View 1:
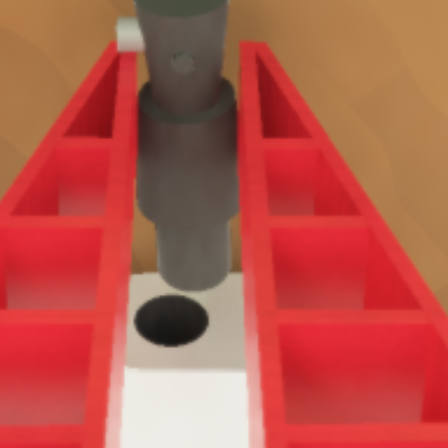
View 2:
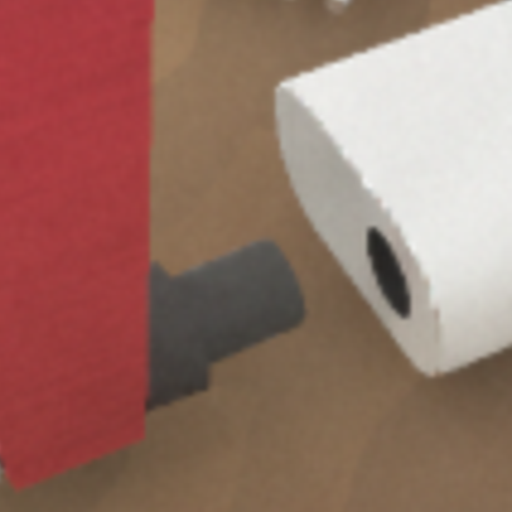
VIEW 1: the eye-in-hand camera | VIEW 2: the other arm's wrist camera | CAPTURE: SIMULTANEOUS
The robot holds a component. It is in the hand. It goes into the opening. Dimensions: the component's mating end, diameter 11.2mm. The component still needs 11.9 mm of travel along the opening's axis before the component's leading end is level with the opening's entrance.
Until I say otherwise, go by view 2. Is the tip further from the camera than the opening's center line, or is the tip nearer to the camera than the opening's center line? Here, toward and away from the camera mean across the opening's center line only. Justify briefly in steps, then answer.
View 2: tip at (284, 280), opening at (388, 273)
View 1: tip at (194, 268), opening at (171, 320)
Let g be the gap along the axis, d the offset away from view 2's camera, and s the offset downward in view 2
s ≈ -3.7 mm
In view 2 it looks 11.7 mm out along the axis: 0.96 g + 0.28 d = 11.7
In view 1 it looks 3.5 mm across the axis (right is positive): 0.7 d - 0.71 s = 3.5
Solving: g = 11.8 mm, d = 1.2 mm
Answer: further
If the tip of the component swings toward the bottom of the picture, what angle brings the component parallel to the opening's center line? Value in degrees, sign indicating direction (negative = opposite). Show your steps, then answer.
Tip at (284, 280)
10 mm back along its center line: (208, 313)
If it were straight, that would be at (206, 311)
The difference has a component of 2.5 px toward the bottom of the picture
At about 8.6 px/mm, that's 2.5 / 8.6 = 0.3 mm
Its rear end leans asin(0.3 / 10) = 2° that way, so its tip points toward the top of the picture
Answer: +2
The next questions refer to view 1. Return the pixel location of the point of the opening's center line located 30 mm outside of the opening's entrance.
(171, 164)
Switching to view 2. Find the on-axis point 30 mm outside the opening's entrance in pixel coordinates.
(155, 366)
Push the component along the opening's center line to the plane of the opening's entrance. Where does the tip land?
(374, 245)
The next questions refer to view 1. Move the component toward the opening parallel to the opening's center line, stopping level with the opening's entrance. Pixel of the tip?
(194, 327)
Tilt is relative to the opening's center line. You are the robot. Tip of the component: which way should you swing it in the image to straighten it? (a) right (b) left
b
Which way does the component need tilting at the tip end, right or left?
Left
